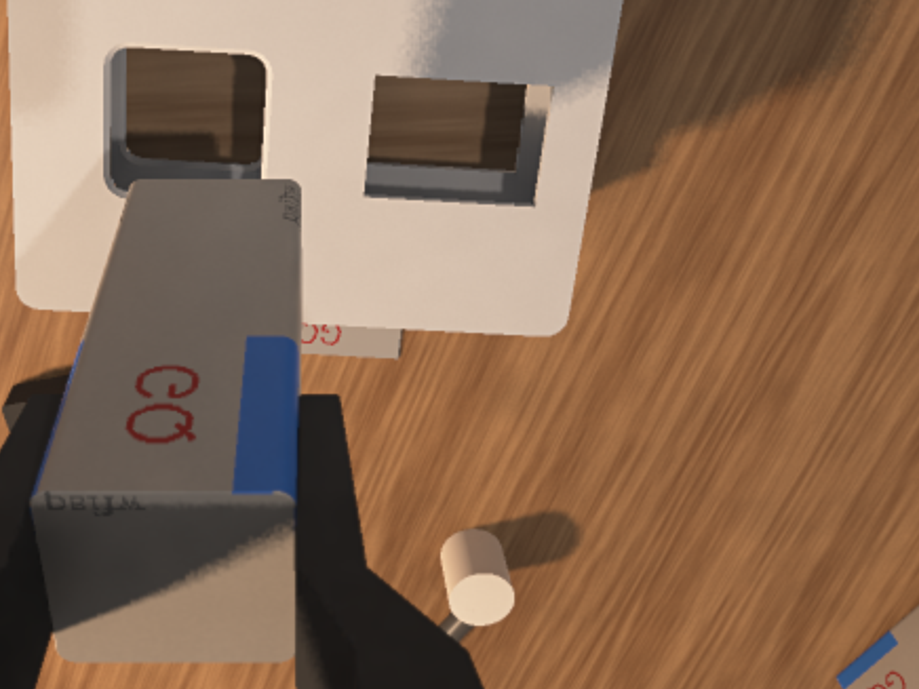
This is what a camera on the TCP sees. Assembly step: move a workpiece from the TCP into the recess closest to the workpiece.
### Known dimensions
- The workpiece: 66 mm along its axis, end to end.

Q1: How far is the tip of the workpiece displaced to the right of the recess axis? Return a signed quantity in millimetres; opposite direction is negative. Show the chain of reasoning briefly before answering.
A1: Leading end at (218, 249), recess at (186, 126)
Gap along the axis ≈ 40.3 mm
Pushed straight in, it lands at (233, 165)
Its miss has a component of 54.3 px right
Scale that way ≈ 4.75 px/mm
Offset = 54.3 / 4.75 = 11.4 mm
Answer: 11.4
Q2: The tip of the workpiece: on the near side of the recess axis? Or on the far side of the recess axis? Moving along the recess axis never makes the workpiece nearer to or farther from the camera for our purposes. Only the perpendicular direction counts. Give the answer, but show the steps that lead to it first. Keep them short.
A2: Leading end at (218, 249), recess at (186, 126)
Gap along the axis ≈ 40.3 mm
Pushed straight in, it lands at (233, 165)
Its miss has a component of 27.5 px to the far side
Scale that way ≈ 4.43 px/mm
Offset = 27.5 / 4.43 = 6.2 mm
Answer: Far side
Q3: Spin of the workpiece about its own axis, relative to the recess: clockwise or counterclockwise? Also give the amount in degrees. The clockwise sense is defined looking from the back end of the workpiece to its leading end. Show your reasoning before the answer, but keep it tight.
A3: Across its leading end, its midline runs from (135, 249) to (301, 249)
Matched to the recess, that would run from (135, 244) to (301, 254)
So it's rolled about 4° counterclockwise
Answer: Counterclockwise, 4°
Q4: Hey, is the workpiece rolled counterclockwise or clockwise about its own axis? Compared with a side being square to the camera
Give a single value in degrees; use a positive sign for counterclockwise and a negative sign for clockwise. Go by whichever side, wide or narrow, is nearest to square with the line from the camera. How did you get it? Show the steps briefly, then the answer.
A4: Across its leading end, its midline runs from (135, 249) to (301, 249)
Square to the camera, that would run from (135, 238) to (300, 261)
So it's rolled about 9° counterclockwise
Answer: 9
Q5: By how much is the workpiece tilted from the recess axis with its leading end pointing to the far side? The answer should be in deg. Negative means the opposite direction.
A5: -9
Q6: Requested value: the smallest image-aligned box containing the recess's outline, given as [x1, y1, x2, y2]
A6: [109, 46, 267, 201]
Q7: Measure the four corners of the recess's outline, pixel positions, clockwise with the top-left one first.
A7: (109, 46), (267, 56), (259, 201), (109, 192)
